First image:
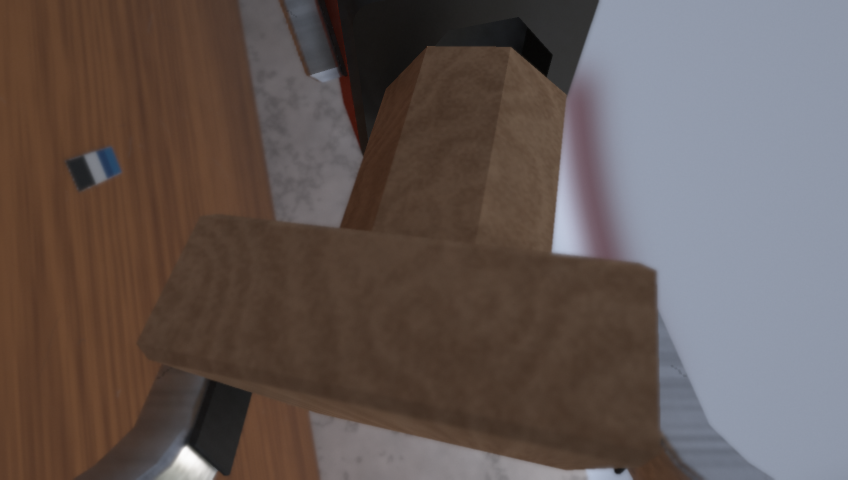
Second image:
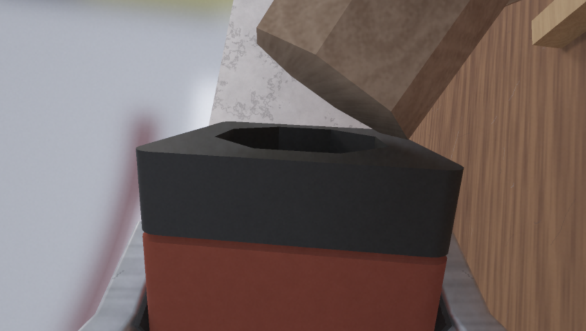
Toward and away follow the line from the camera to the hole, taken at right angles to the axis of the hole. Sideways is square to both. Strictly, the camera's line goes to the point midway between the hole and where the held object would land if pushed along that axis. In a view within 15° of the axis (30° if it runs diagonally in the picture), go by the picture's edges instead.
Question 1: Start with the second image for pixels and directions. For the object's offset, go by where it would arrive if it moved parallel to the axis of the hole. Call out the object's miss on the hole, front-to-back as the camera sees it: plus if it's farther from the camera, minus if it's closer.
-3.8 mm
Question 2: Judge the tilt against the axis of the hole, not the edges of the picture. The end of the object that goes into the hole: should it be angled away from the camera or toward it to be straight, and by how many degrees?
Away from the camera, 9°
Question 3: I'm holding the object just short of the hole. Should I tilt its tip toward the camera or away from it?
Away from the camera.
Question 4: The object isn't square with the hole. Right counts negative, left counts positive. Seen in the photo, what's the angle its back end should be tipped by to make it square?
31°
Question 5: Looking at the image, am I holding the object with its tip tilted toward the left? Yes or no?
Yes
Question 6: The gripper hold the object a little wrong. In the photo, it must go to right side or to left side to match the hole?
Left side
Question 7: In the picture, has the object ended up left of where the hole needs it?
No
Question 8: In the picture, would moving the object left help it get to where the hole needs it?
Yes
